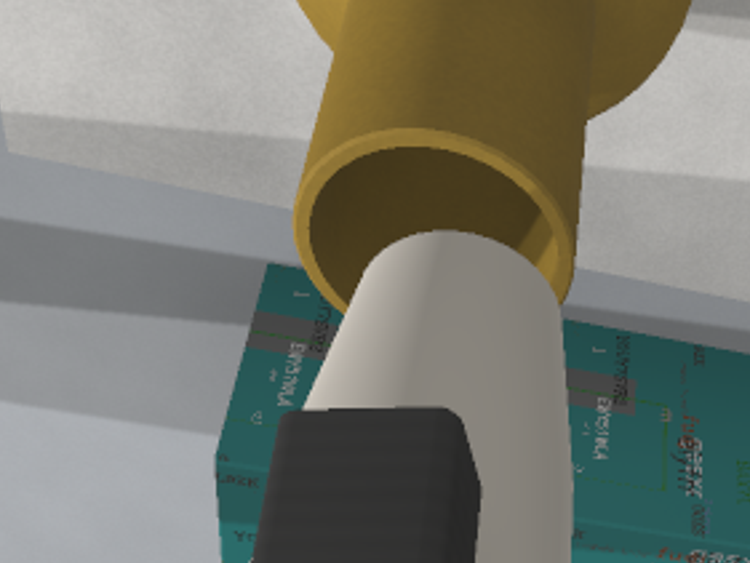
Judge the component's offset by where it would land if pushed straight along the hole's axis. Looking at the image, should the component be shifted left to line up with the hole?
Yes
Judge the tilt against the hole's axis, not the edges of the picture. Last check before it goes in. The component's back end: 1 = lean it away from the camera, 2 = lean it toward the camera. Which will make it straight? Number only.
1
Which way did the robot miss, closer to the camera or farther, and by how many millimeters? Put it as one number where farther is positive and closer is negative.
-3 mm
